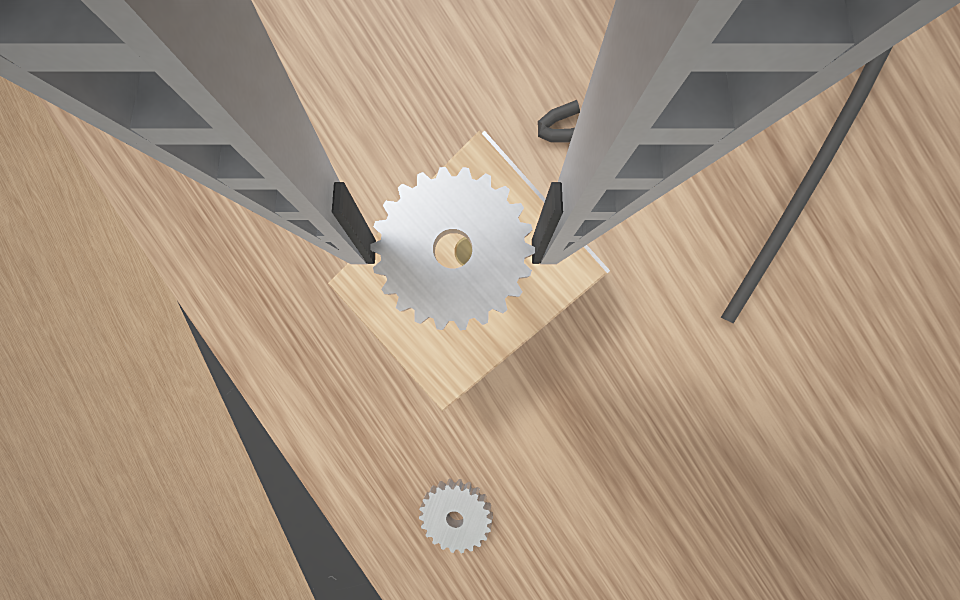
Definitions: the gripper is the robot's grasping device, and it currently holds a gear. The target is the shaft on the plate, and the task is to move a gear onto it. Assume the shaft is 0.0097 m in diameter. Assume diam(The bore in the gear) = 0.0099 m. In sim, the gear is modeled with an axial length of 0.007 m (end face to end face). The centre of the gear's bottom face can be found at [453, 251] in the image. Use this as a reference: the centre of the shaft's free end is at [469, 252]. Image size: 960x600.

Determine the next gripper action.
Tilt the gear's rear end 9° left and 9° down in the image, pivoting on its leading end. Move the gear 1.1 mm right and 0.8 mm down in the image. Then guide it straight on.
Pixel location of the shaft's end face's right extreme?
[482, 252]
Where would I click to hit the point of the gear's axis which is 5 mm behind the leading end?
[453, 249]
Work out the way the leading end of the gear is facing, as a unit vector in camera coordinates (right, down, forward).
[0.00, 0.00, 1.00]
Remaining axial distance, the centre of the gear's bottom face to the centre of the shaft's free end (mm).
Hard to tell from nearly end-on: probably 6 to 21 mm. A side view would help.
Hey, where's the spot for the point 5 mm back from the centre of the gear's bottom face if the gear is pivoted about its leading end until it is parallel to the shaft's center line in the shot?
[449, 252]
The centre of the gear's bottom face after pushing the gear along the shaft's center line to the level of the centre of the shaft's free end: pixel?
[466, 249]
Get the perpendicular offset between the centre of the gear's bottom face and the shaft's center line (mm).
1.3
